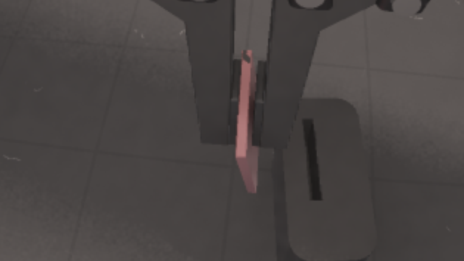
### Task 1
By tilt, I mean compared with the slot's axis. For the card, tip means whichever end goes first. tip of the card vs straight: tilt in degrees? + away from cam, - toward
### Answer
+14°
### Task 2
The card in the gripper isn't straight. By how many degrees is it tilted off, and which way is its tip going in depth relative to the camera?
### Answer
14°, tip away from the camera
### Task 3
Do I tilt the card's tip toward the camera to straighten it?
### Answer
Yes.
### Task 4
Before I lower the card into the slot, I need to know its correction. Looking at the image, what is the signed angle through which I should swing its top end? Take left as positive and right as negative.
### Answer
-4°
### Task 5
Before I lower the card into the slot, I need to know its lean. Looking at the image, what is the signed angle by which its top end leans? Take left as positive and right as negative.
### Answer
4°
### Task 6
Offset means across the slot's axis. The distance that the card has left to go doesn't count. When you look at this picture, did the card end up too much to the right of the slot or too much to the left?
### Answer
left
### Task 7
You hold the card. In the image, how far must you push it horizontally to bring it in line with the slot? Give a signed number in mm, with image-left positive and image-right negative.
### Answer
-15.2 mm
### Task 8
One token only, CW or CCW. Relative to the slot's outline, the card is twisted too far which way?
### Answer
CW
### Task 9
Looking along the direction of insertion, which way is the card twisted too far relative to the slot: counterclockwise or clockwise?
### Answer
clockwise
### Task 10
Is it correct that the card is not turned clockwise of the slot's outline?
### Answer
No
